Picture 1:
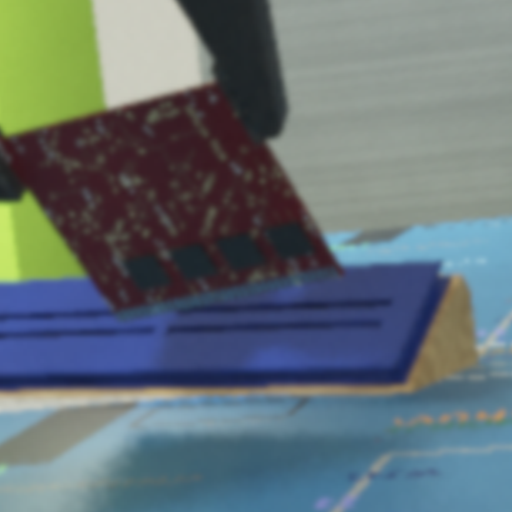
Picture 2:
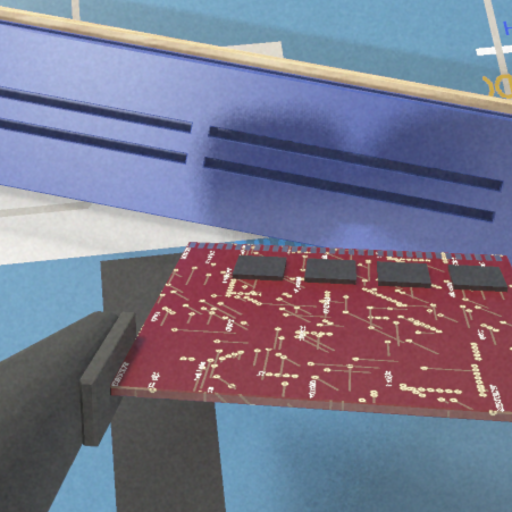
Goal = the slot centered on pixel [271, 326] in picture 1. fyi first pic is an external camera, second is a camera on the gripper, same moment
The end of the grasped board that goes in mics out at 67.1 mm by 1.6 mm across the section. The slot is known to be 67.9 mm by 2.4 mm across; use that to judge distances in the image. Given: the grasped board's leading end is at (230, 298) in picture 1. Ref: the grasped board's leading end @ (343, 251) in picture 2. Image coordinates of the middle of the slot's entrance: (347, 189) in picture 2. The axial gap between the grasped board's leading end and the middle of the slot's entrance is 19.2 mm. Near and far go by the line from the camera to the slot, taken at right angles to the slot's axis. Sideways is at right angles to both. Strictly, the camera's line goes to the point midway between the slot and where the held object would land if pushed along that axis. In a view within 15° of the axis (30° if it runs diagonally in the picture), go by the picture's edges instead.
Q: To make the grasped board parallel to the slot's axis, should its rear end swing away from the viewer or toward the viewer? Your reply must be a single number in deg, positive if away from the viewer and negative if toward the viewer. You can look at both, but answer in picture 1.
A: -1
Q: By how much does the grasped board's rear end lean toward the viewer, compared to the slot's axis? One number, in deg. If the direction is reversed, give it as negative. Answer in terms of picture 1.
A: -1
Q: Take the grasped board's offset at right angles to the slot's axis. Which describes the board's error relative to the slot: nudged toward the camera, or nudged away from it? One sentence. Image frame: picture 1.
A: It's nudged toward the camera.
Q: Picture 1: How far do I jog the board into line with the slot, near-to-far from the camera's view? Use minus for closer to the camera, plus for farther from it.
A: +6.4 mm
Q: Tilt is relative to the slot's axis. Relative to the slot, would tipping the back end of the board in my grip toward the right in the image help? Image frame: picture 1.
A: Yes
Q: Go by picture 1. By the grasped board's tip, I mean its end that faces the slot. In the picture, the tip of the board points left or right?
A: right
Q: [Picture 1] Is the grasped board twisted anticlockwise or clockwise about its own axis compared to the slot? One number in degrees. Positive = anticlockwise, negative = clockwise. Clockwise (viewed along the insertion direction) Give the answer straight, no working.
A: 10
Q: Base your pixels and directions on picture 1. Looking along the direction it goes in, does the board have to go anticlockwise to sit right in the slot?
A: No
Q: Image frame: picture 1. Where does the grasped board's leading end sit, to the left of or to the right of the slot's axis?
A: left
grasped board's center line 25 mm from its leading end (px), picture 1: (185, 229)
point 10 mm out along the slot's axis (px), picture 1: (255, 300)
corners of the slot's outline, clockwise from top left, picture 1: (170, 326), (381, 319), (378, 326), (166, 332)
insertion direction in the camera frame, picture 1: [0.40, 0.72, 0.56]
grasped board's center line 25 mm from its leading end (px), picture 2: (342, 296)
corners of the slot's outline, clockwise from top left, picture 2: (207, 157), (492, 212), (490, 221), (205, 167)
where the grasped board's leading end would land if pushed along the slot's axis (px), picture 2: (341, 223)
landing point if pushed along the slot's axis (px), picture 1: (260, 349)
